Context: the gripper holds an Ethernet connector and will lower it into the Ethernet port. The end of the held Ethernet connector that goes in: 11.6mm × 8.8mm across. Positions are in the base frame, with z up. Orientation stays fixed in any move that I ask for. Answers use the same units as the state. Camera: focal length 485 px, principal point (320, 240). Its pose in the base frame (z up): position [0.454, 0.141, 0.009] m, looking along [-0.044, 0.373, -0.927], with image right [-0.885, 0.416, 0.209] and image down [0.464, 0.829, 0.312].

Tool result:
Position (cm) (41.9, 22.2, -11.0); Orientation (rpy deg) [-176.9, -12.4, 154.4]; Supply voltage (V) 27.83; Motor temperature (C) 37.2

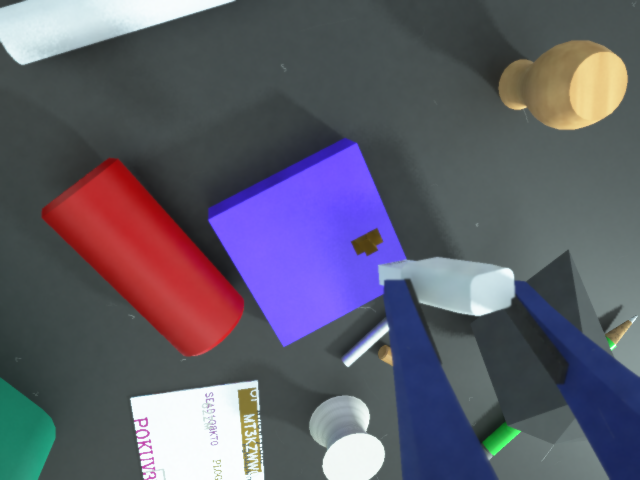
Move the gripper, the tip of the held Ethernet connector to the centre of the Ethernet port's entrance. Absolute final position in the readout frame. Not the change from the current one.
(41.8, 22.1, -13.9)
